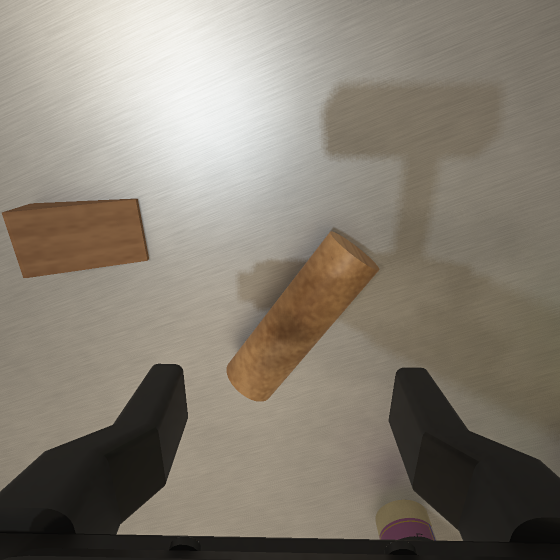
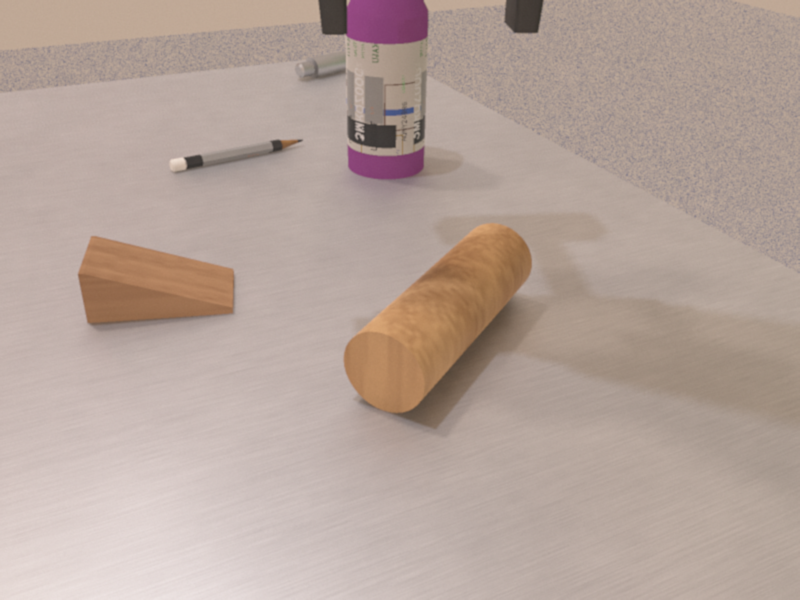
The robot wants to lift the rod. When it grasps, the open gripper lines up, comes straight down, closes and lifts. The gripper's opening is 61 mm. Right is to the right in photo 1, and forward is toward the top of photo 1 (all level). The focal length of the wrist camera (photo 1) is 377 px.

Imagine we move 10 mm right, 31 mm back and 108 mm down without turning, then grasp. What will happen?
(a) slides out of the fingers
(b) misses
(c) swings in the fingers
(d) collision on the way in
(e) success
e

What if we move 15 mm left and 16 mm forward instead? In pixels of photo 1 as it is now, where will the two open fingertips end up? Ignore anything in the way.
(127, 346) and (345, 349)
